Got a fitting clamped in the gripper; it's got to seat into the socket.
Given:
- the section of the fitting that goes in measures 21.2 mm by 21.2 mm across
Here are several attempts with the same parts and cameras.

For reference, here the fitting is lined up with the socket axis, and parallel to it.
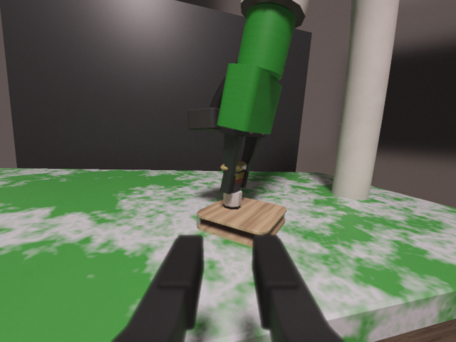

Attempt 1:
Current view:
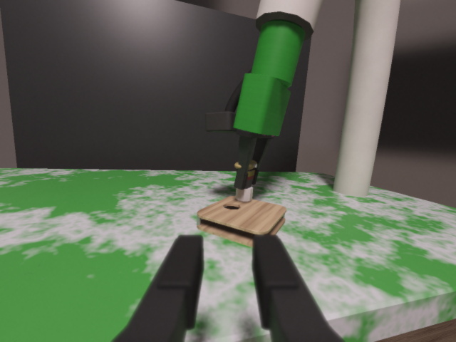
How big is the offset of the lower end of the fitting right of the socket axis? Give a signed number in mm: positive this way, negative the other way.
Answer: 14.7

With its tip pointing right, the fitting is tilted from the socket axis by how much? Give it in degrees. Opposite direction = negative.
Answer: 0
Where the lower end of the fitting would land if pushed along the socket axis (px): (243,200)
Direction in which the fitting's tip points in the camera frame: [-0.06, 0.98, 0.16]

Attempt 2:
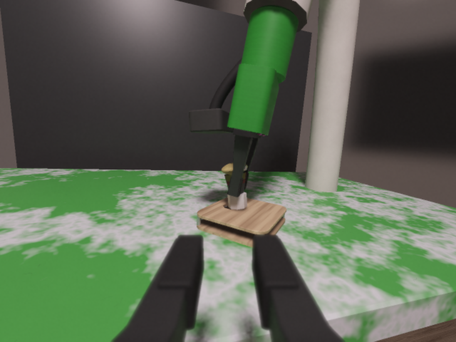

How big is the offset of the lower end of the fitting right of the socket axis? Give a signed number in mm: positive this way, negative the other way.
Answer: 7.4

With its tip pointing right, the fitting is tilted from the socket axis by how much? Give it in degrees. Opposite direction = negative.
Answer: 8
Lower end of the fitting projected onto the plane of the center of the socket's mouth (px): (237,208)
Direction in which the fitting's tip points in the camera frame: [0.07, 0.99, 0.09]

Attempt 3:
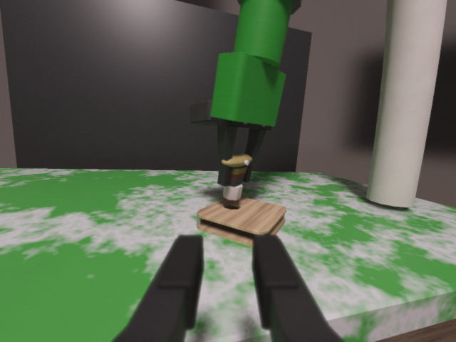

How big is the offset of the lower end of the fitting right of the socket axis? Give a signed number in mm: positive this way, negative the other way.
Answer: -1.3

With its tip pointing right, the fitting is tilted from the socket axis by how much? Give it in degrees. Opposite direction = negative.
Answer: -5
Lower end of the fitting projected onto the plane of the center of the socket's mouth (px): (230,206)
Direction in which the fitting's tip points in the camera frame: [-0.15, 0.94, 0.30]

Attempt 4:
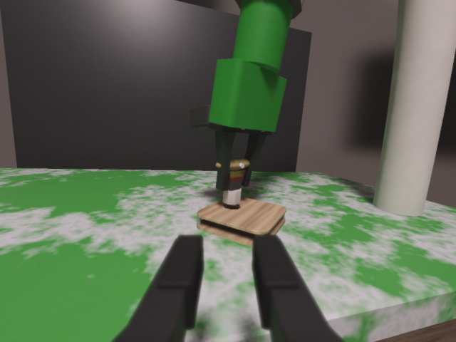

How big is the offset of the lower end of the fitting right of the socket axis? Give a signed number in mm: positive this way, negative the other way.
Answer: -1.0

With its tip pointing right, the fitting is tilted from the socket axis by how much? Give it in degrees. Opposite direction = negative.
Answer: 0
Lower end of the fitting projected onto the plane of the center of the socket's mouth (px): (231,206)
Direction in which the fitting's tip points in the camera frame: [-0.07, 0.98, 0.21]

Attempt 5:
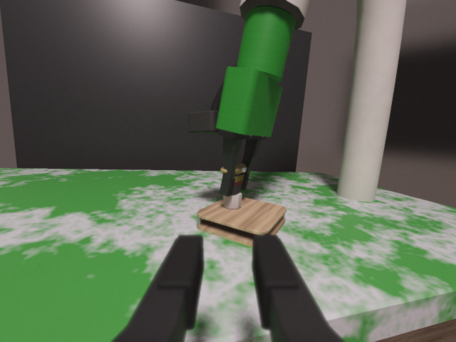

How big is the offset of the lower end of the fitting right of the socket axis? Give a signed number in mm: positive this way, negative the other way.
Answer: 0.0

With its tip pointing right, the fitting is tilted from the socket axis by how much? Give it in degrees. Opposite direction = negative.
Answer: 0
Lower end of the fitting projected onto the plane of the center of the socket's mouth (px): (231,206)
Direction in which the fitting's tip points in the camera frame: [-0.06, 0.98, 0.17]
